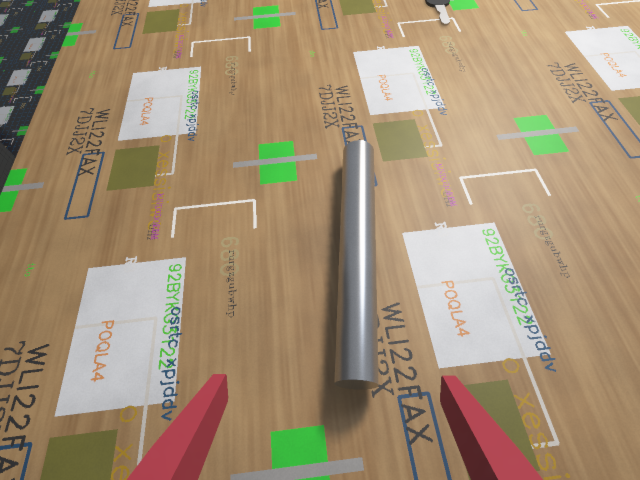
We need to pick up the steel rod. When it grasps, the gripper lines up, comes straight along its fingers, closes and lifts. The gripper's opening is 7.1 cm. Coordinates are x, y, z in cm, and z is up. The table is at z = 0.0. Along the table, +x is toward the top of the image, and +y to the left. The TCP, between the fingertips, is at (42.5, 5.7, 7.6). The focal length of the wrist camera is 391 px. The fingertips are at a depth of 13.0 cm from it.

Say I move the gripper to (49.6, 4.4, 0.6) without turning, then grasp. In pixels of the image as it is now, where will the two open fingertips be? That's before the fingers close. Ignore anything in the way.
(291, 284) and (414, 283)

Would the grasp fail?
No.

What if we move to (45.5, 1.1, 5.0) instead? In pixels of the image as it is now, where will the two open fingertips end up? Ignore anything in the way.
(356, 325) and (524, 326)

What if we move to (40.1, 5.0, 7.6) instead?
(239, 467) and (476, 470)

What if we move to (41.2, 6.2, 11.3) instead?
(164, 407) and (464, 409)

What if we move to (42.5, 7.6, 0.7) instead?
(222, 416) and (368, 418)
